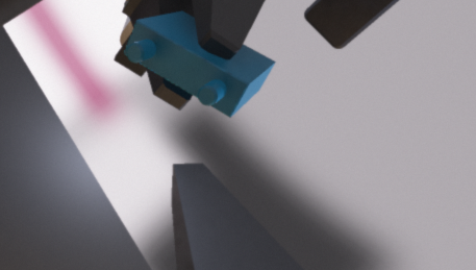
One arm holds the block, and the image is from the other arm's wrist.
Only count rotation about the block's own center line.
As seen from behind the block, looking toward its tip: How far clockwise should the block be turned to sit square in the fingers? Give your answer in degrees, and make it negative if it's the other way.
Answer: -17.2

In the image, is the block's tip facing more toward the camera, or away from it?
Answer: Toward
